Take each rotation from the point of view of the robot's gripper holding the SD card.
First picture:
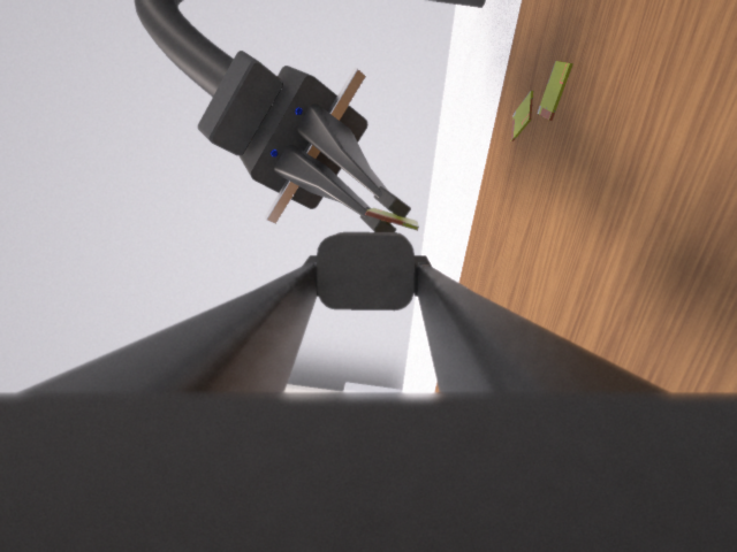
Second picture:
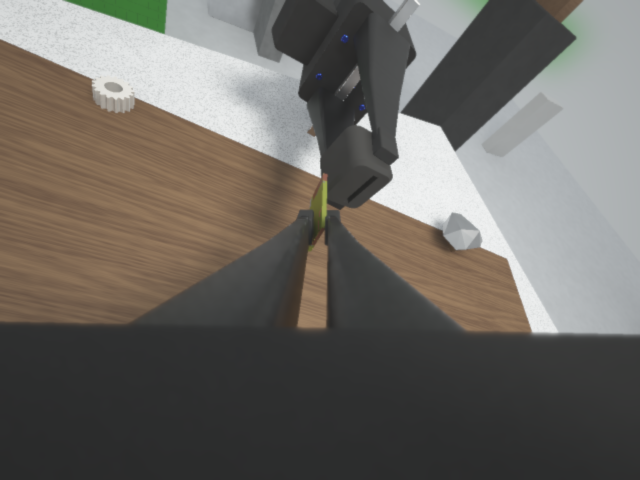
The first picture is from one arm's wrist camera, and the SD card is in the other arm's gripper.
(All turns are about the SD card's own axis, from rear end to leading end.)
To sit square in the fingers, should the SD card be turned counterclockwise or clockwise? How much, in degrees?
18 degrees counterclockwise
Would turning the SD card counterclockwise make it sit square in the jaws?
Yes
